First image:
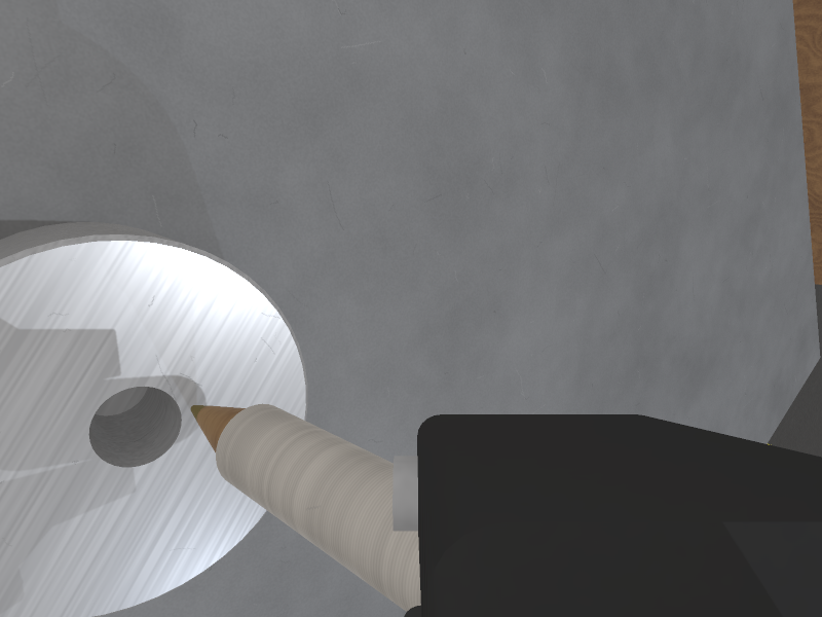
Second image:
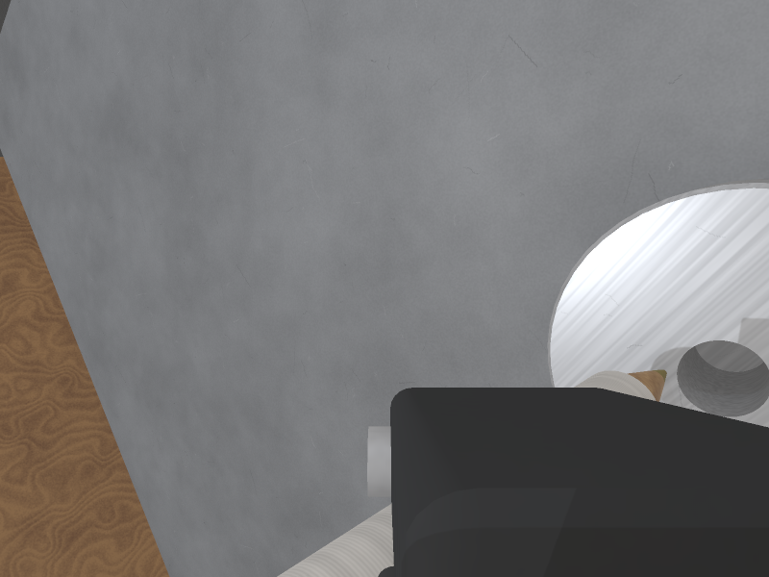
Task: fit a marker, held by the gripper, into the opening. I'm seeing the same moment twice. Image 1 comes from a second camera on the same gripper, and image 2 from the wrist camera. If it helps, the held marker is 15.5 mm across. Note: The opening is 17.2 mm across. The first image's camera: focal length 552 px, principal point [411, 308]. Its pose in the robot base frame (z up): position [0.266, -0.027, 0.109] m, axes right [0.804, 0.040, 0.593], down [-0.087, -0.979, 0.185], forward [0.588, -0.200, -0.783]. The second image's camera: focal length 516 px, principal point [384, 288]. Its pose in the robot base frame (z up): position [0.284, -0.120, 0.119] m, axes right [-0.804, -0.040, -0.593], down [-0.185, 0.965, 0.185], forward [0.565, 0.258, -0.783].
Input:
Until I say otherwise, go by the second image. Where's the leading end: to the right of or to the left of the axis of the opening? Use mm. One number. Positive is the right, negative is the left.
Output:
-10.8
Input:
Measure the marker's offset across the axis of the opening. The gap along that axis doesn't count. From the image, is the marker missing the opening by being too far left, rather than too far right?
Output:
Yes
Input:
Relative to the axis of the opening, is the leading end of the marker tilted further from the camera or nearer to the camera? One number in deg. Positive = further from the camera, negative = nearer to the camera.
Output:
-3
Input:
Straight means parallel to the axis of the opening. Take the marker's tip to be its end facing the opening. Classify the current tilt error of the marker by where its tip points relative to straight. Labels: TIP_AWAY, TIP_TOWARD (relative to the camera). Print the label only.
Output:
TIP_TOWARD
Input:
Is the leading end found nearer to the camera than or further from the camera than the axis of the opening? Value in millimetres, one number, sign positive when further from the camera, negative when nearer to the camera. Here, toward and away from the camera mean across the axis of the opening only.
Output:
3.3
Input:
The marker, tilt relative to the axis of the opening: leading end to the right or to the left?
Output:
Right
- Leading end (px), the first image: [194, 408]
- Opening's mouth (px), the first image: [137, 427]
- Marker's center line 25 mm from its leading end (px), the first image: [255, 445]
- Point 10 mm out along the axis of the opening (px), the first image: [148, 445]
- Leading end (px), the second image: [663, 372]
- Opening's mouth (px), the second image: [722, 378]
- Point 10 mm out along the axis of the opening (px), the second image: [718, 394]
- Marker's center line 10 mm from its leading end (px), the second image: [646, 385]
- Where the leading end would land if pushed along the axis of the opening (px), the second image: [663, 372]
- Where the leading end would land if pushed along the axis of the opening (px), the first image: [193, 408]
